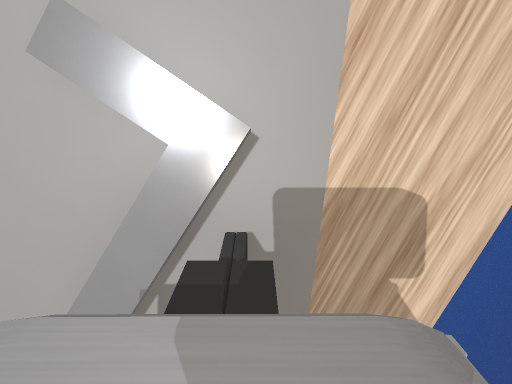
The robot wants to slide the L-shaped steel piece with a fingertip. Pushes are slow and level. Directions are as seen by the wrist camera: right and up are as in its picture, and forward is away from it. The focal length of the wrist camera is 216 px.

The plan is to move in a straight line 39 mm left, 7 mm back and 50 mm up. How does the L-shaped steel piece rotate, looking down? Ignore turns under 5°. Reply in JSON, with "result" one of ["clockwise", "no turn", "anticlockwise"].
{"result": "anticlockwise"}
